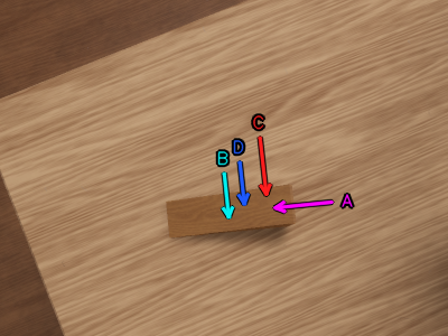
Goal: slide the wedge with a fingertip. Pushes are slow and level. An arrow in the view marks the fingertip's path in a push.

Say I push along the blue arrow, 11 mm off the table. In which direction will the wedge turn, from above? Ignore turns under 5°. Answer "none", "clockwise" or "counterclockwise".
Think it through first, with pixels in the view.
The push goes from [239, 162] to [244, 203].
In the view, it goes mostly down.
The center of mass is at [244, 211].
The push's line passes through the center of mass.
Pushing down, through the center of mass, slides it with almost no turn.
Answer: none
